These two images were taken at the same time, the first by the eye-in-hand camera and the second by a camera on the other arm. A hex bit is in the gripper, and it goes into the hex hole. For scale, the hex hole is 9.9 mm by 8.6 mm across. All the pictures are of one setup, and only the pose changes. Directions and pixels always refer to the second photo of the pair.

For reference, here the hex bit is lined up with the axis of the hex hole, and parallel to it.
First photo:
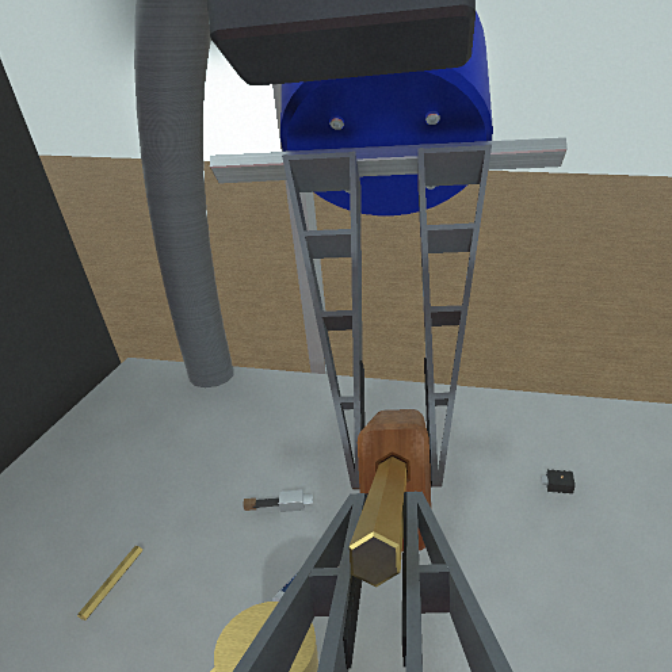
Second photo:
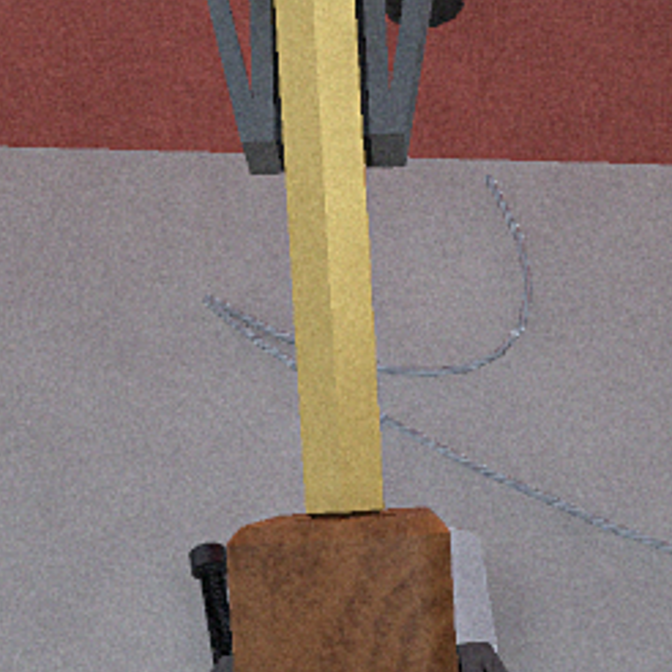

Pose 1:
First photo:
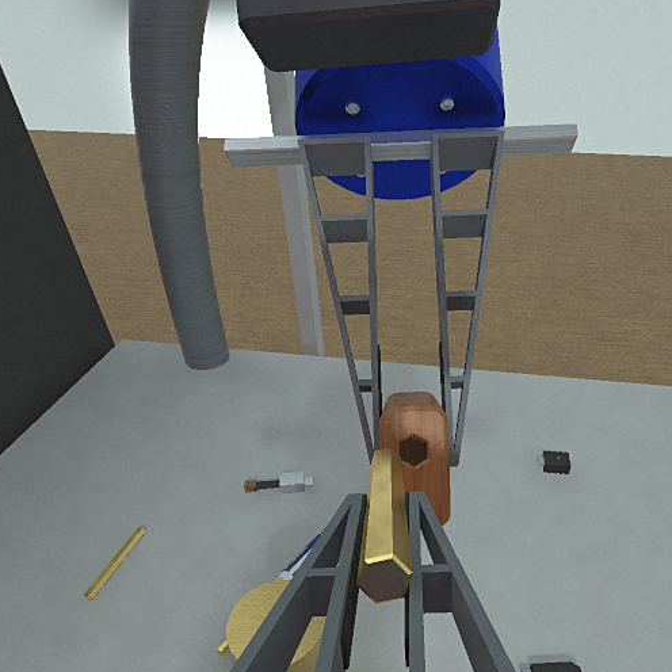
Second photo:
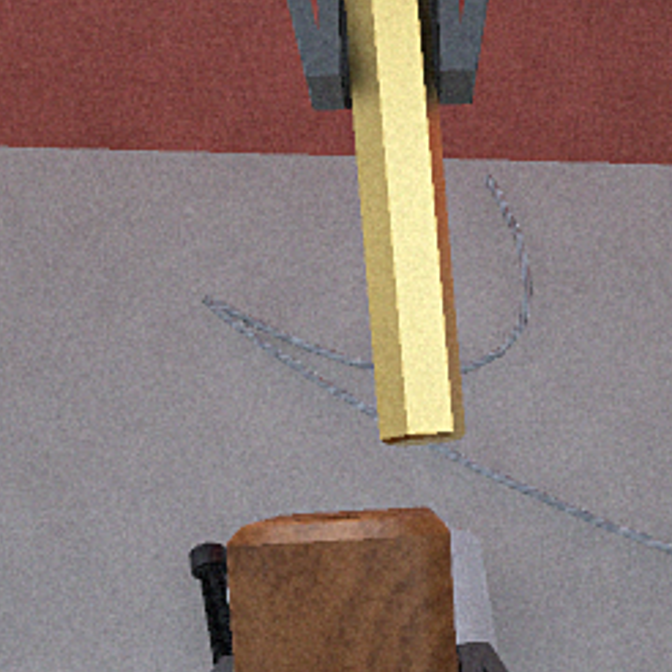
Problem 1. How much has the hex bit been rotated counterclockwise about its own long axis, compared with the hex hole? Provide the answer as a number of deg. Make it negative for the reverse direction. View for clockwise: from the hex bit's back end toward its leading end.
-19
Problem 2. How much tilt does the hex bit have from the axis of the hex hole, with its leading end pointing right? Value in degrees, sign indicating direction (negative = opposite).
1
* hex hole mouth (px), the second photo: (346, 517)

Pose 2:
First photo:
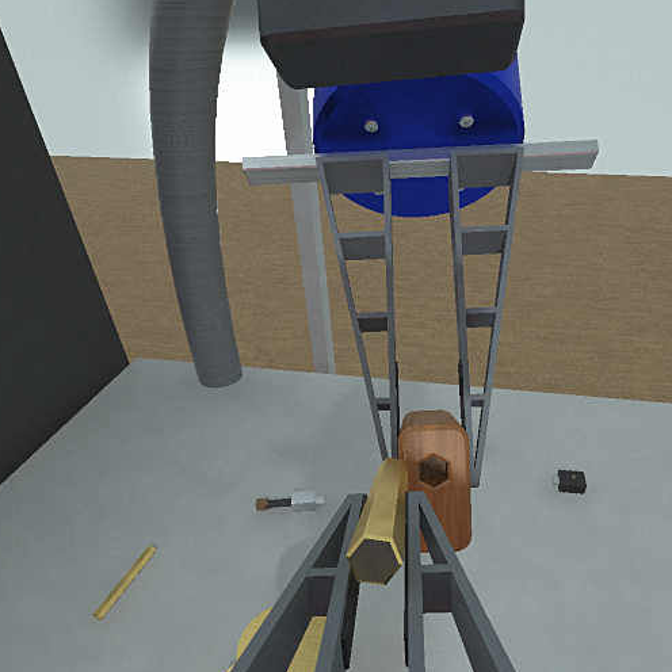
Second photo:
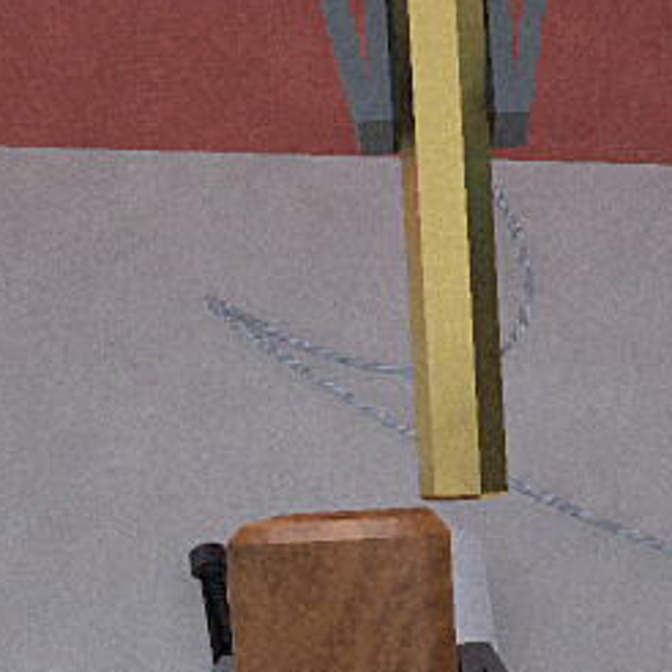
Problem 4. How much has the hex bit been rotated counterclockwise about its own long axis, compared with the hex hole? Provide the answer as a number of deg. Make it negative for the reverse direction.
20
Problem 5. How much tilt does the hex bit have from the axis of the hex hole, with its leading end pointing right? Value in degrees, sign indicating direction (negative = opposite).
0
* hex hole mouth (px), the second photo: (346, 517)

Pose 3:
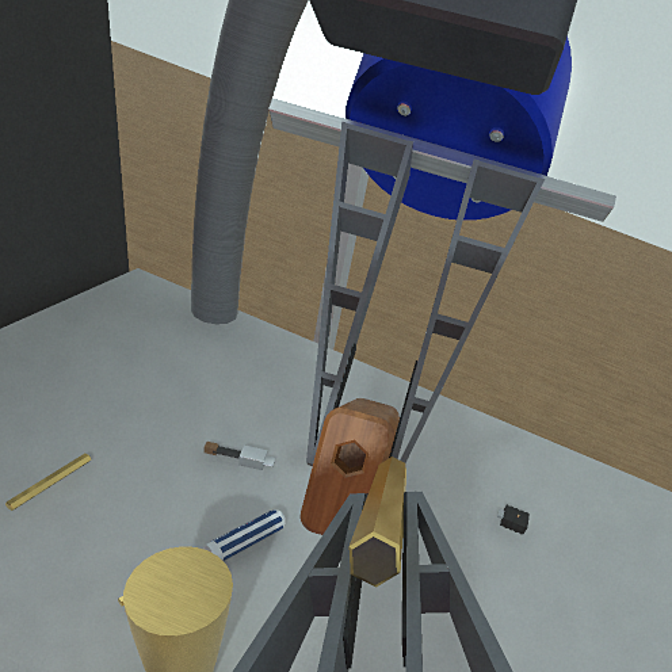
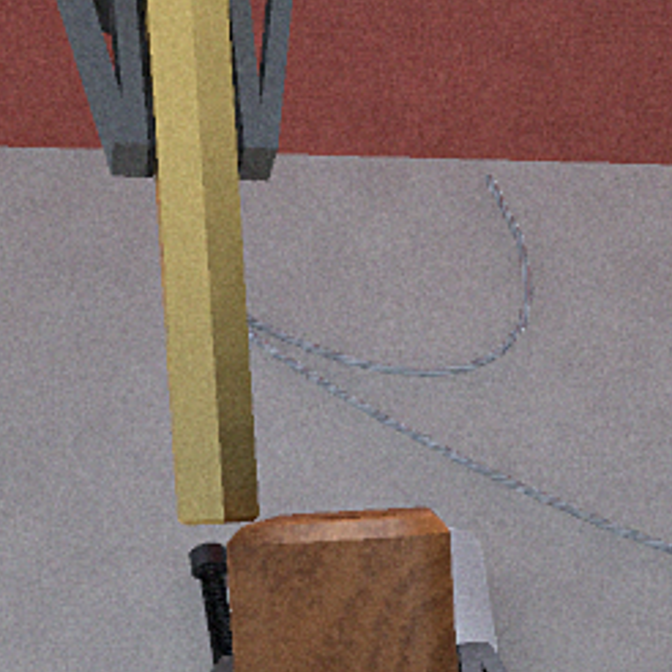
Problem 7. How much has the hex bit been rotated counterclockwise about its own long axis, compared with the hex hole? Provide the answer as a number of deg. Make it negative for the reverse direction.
18
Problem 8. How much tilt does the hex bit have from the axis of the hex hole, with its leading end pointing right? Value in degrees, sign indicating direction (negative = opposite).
0
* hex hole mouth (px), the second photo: (346, 517)
